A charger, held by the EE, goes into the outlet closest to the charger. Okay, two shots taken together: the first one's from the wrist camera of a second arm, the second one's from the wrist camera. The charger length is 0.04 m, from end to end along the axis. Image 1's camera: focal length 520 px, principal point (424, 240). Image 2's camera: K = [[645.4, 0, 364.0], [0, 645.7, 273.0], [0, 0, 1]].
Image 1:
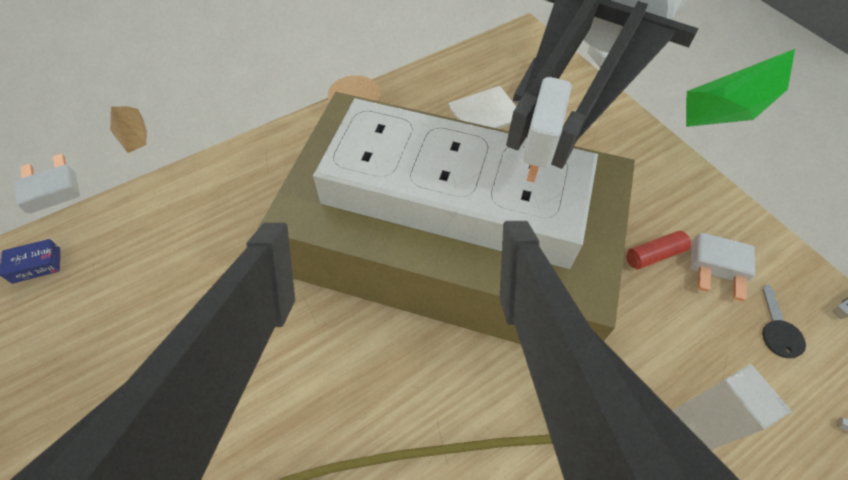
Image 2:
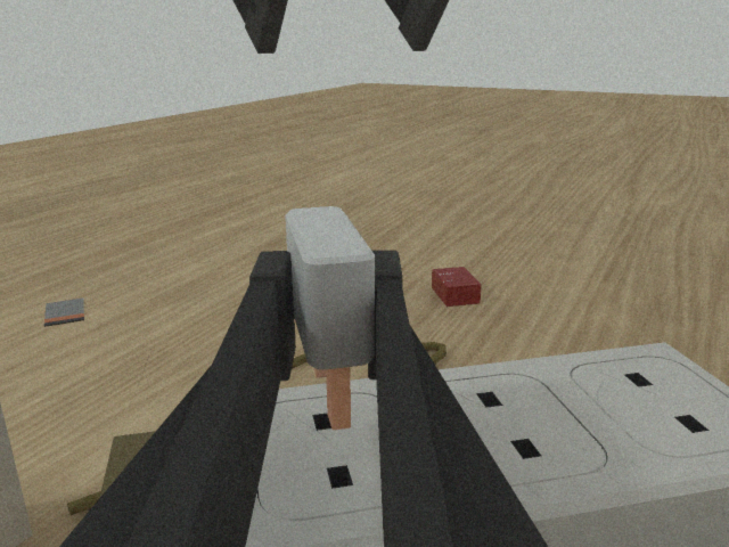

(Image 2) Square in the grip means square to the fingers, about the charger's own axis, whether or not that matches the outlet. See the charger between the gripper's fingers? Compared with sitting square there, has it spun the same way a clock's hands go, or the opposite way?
It has spun the opposite way to a clock's hands, by 12°.
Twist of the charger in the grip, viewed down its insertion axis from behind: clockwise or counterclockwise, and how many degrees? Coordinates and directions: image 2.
Counterclockwise 12°
